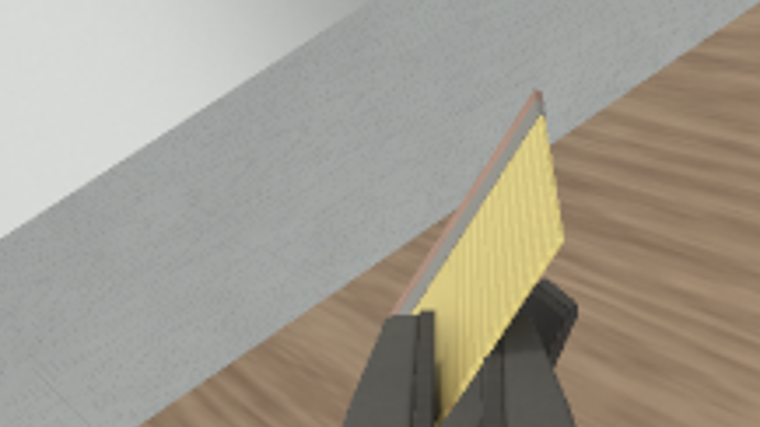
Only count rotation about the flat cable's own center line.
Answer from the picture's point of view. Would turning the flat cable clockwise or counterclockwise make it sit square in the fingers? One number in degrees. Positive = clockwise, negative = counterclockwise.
-32

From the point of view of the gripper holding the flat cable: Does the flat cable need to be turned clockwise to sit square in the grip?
No

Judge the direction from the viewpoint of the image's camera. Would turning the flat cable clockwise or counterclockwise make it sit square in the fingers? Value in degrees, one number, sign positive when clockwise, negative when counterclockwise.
-32

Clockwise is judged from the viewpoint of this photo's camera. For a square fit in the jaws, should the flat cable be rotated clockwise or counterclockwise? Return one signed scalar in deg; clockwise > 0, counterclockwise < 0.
-32
